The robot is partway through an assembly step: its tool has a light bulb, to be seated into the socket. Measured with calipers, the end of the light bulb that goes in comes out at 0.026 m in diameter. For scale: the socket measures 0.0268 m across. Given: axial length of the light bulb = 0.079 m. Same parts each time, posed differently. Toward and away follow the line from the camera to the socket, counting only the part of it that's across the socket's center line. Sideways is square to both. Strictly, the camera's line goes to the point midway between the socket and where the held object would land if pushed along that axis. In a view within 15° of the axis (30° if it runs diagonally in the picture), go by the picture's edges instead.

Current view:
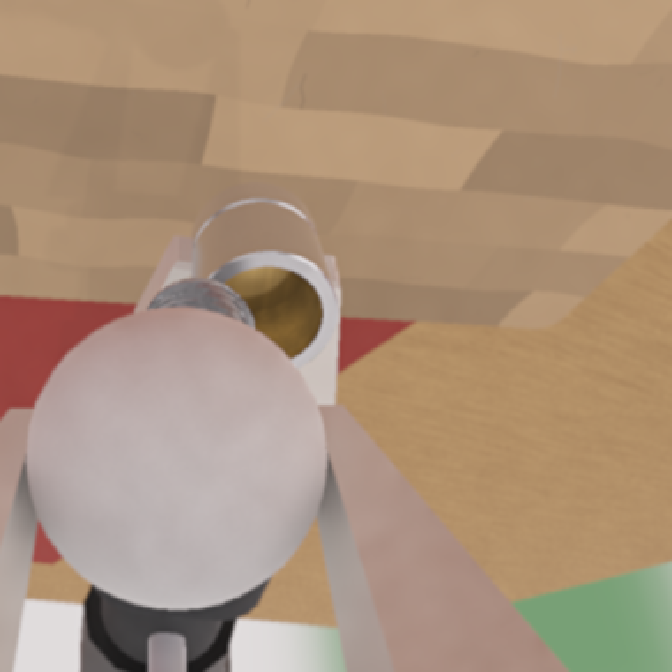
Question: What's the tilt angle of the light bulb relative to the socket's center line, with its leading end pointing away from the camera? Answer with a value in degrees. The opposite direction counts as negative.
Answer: 10.9

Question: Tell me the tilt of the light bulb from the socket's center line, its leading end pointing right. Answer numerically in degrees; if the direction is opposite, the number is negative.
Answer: 3.4

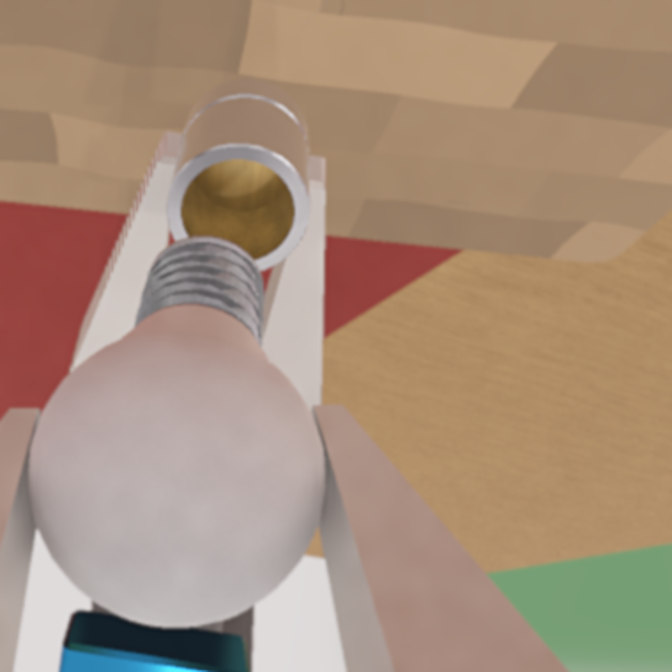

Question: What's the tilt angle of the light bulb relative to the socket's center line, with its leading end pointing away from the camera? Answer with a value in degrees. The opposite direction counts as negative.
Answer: 0.0

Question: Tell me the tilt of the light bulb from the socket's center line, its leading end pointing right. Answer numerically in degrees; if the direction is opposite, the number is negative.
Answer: 0.0

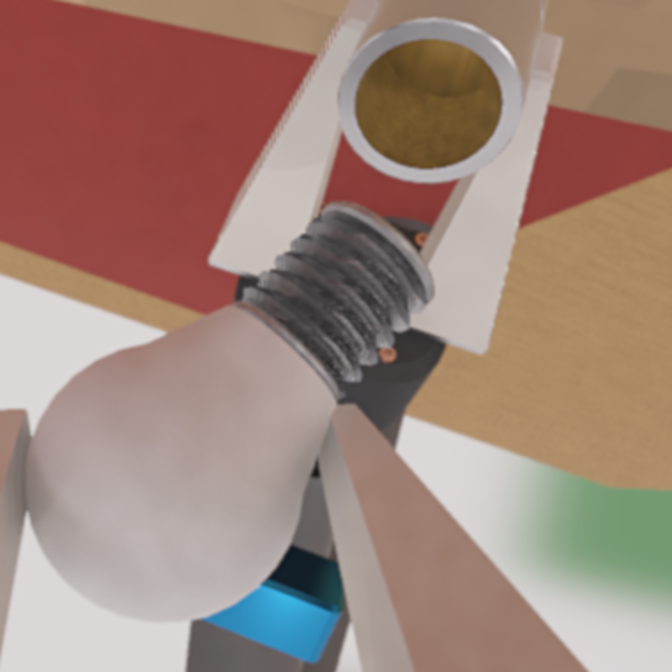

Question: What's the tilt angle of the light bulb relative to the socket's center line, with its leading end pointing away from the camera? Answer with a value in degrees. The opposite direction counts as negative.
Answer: -25.1

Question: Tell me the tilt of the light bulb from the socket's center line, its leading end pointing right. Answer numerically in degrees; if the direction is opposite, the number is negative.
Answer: 23.4

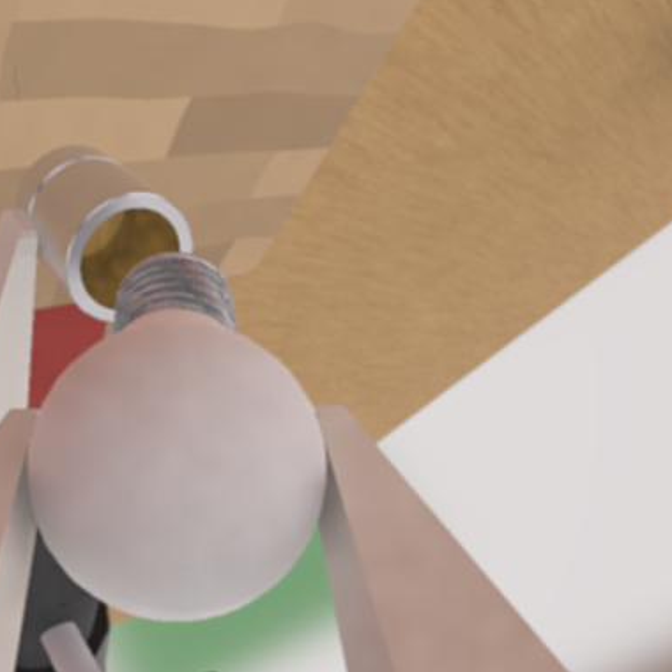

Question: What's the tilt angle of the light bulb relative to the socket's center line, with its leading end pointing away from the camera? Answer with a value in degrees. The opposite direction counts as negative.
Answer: 17.7

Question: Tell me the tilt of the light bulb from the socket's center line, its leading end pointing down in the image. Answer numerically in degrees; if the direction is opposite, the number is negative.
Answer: -20.3

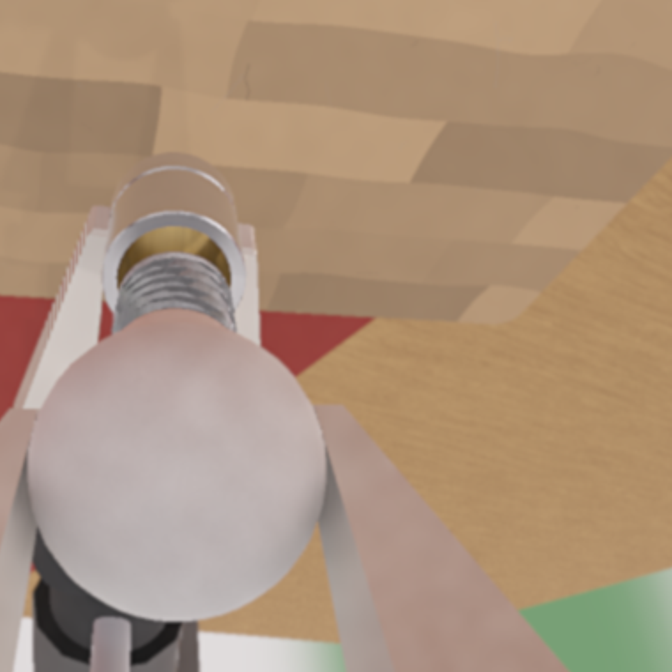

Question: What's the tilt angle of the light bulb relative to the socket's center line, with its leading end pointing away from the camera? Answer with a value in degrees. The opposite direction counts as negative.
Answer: 0.0

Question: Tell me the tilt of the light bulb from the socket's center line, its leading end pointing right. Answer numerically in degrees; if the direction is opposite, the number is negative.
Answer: 0.0

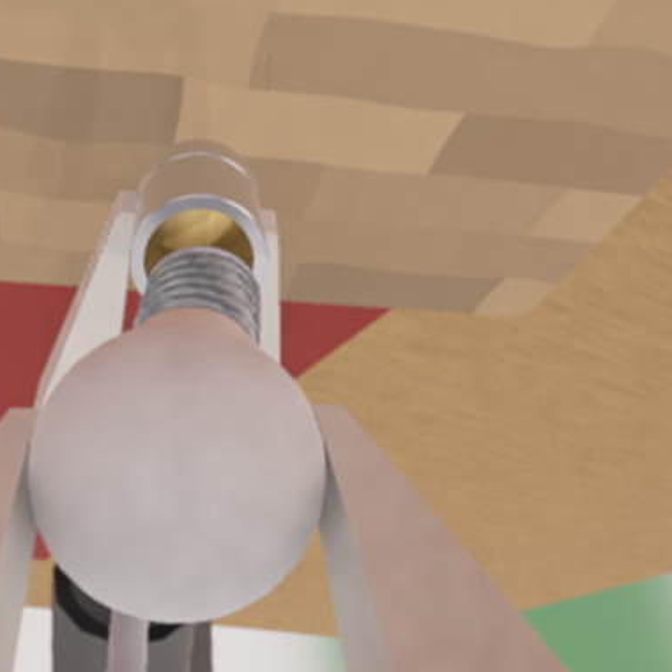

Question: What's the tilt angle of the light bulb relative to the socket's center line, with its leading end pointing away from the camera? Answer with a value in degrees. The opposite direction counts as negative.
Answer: -1.7

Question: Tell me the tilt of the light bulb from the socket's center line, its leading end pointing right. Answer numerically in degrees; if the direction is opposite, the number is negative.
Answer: 5.4

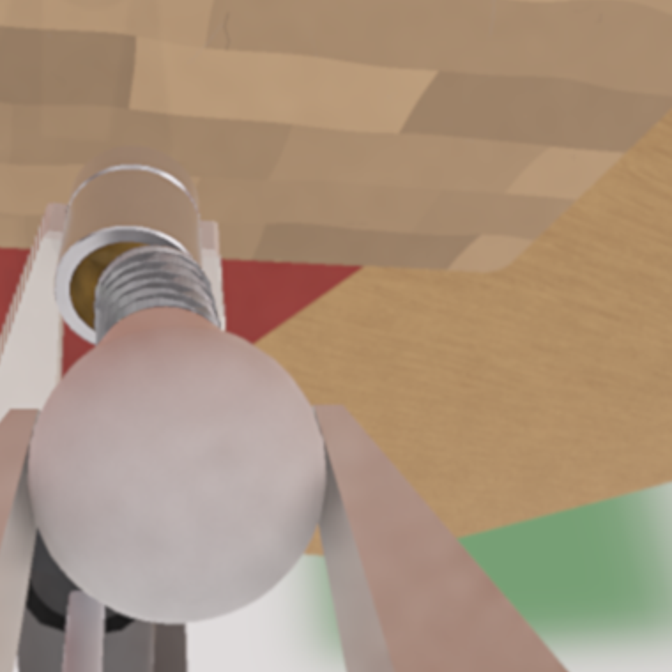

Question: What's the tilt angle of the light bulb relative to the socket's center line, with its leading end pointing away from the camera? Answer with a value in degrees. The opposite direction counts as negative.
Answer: 4.0

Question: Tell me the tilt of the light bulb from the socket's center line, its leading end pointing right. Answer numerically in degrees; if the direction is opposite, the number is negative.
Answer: -4.5

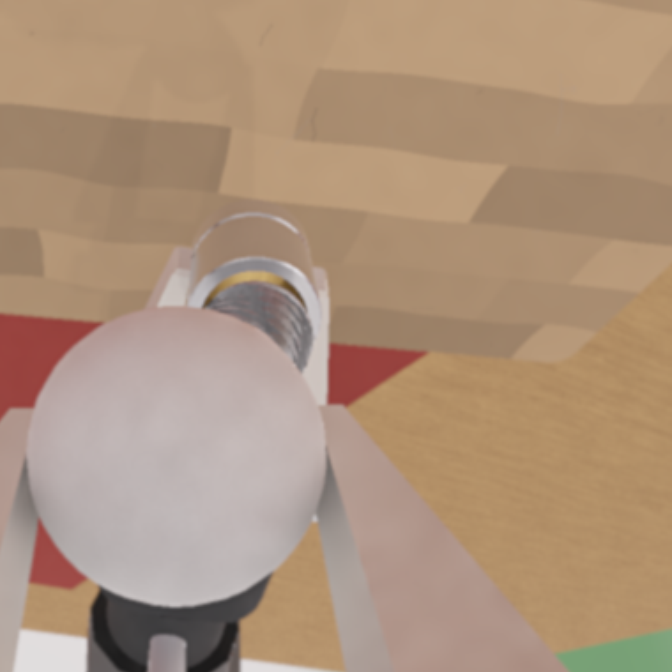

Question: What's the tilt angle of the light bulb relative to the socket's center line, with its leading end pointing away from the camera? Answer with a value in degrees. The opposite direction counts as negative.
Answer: 9.4

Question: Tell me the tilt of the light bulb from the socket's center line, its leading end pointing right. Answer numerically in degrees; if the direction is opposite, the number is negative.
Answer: 15.2
